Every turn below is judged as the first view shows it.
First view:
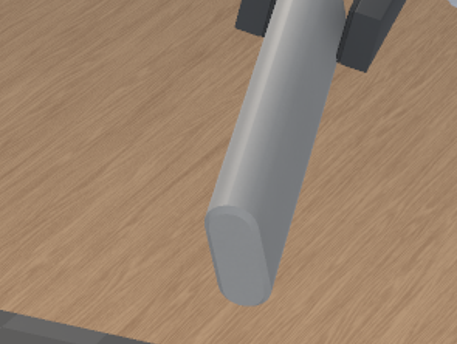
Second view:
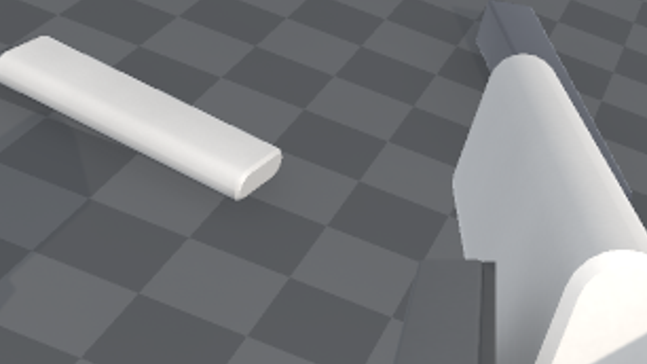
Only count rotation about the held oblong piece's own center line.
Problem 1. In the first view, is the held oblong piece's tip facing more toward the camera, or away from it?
Toward

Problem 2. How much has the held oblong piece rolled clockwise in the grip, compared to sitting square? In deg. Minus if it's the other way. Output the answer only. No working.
-20.2

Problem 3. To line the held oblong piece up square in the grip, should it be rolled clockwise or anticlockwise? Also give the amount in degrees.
Clockwise, 20.2°
